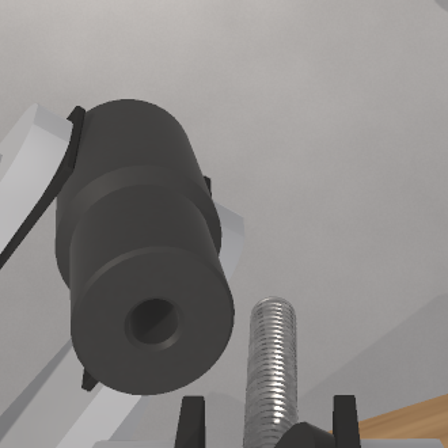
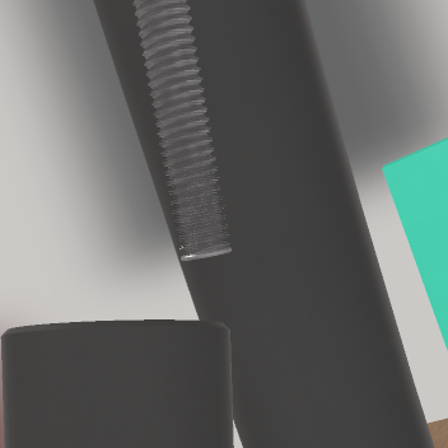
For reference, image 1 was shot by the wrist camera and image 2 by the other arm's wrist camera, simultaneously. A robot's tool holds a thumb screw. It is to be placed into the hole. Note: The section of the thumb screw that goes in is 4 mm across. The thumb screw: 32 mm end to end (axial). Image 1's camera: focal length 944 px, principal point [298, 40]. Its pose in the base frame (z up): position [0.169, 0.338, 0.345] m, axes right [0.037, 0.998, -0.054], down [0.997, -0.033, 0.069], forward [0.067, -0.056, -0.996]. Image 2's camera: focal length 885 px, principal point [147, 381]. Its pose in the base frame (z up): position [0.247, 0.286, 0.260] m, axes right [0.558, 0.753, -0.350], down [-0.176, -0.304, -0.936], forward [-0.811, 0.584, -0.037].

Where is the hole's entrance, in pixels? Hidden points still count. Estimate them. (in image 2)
[115, 327]

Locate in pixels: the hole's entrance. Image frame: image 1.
[154, 324]

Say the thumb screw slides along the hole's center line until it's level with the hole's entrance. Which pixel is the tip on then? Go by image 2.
[208, 331]

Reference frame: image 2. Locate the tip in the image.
[206, 256]

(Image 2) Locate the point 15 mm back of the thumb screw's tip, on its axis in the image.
[169, 48]

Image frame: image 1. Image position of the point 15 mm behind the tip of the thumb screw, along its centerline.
[270, 428]

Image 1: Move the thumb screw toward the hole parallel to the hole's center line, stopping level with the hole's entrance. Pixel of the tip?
[260, 286]

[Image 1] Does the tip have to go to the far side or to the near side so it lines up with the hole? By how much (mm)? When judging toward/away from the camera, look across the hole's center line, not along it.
0 mm

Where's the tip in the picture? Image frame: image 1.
[273, 315]

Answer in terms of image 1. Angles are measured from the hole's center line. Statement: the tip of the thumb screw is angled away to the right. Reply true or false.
true

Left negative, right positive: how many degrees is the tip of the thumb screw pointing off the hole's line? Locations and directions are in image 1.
13°

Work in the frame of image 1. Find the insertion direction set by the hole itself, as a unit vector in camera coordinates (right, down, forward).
[-0.23, -0.22, 0.95]

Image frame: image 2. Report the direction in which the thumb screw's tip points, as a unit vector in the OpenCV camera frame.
[0.19, 0.97, 0.16]

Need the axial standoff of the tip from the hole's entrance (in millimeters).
6 mm

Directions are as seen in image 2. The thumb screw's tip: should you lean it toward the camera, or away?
toward

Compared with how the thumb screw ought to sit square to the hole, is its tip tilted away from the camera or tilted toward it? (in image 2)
Away from the camera

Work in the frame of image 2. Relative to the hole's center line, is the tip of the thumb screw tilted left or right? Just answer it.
Right
